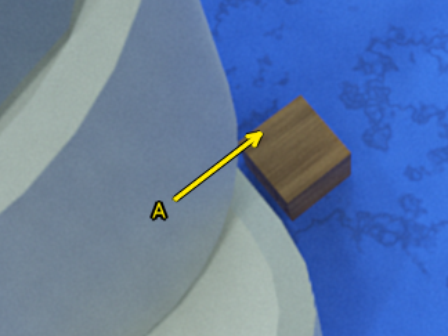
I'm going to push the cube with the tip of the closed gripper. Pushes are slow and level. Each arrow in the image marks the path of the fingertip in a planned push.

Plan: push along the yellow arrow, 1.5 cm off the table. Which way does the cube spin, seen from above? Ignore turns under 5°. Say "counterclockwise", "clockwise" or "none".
clockwise
